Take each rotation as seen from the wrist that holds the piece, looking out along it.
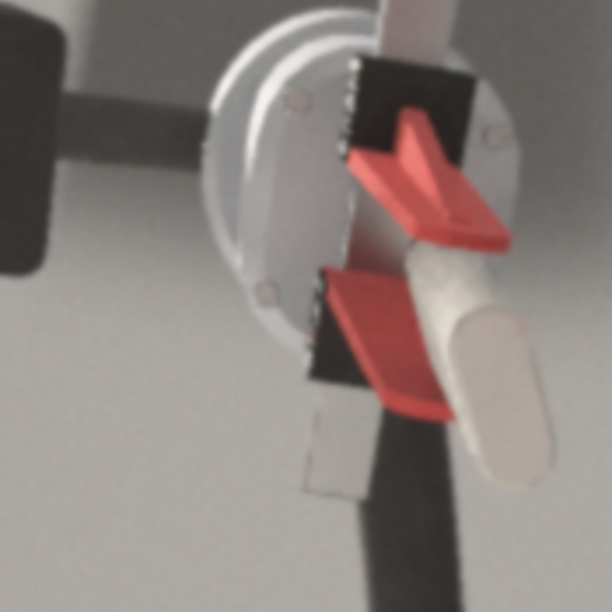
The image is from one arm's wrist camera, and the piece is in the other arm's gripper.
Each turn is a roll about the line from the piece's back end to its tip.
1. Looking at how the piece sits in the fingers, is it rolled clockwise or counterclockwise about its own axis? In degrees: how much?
26° clockwise
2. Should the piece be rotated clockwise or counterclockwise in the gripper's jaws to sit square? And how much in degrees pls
26° counterclockwise
